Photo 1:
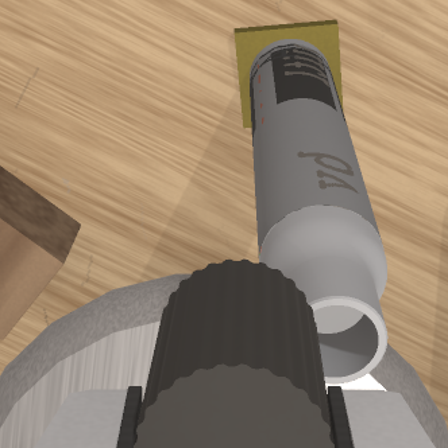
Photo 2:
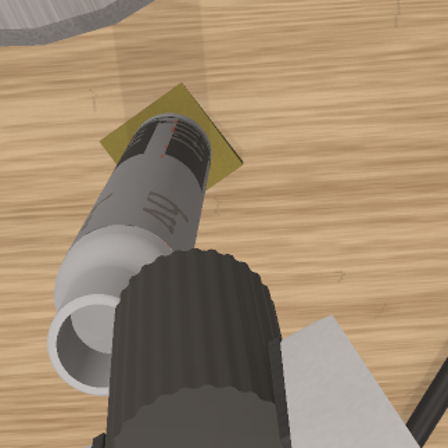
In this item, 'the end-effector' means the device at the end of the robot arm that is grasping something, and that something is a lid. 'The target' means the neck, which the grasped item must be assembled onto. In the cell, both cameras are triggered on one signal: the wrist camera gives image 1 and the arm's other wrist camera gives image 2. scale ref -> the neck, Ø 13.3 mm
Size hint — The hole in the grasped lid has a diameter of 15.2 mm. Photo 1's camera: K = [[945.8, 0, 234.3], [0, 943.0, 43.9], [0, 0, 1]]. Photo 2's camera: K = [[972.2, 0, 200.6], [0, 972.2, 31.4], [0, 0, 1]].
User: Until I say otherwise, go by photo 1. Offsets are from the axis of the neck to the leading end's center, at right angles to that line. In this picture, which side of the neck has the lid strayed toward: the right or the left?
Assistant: It has strayed toward the left.

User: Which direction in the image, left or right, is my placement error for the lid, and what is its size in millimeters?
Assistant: Left, 12.2 mm

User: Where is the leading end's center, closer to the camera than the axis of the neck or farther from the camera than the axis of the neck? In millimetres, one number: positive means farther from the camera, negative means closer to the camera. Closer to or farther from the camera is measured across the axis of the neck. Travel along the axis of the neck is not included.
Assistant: -3.8

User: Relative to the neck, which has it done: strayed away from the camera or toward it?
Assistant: toward

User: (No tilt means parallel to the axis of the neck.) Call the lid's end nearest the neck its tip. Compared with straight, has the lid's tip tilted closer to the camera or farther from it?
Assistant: Farther from the camera.

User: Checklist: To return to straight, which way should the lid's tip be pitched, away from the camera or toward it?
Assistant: The tip should be pitched 10° toward the camera.

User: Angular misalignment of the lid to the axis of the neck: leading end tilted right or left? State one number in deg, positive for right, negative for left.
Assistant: 0

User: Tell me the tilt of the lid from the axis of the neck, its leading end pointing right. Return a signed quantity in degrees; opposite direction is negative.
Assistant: 0

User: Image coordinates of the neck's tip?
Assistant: [335, 341]

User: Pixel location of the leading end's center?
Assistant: [238, 333]

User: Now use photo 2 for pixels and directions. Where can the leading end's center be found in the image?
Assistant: [195, 321]

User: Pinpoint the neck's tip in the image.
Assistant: [99, 346]

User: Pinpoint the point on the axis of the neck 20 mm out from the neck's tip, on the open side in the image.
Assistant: [68, 431]

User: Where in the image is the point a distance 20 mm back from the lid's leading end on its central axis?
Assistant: [203, 428]

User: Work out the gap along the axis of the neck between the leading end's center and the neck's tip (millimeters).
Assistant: 1.8 mm

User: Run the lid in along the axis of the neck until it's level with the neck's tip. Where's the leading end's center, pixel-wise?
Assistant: [196, 315]

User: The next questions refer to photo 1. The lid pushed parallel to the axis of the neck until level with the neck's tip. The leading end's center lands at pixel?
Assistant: [237, 325]

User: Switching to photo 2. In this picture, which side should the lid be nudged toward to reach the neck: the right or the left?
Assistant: It should be nudged toward the left.

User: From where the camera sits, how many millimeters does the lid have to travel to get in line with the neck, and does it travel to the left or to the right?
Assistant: 10.6 mm, to the left
